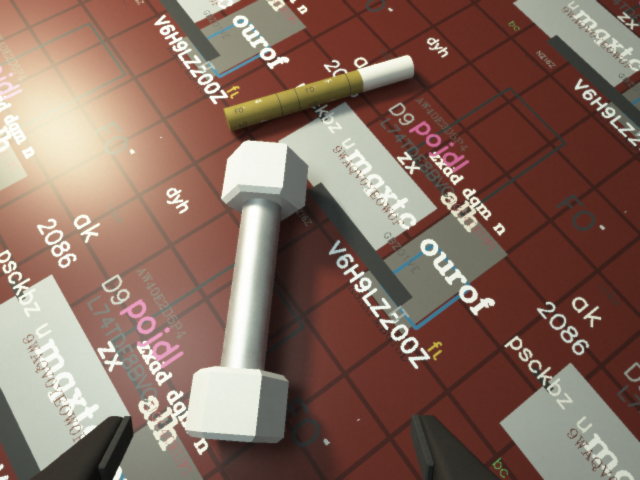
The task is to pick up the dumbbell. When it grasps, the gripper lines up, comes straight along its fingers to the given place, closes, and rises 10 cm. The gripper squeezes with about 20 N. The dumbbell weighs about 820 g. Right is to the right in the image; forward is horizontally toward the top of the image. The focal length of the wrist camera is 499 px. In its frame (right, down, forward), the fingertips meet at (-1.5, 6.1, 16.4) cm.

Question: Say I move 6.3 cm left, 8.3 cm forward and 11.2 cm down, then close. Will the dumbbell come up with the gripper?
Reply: No

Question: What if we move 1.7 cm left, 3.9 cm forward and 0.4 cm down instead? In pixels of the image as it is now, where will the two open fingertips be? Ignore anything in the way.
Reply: (104, 309) and (356, 309)

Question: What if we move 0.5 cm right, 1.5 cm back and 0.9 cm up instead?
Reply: (133, 476) and (435, 473)

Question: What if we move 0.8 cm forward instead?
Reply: (136, 398) and (409, 397)

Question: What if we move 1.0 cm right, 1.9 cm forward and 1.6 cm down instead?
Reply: (179, 371) and (424, 370)
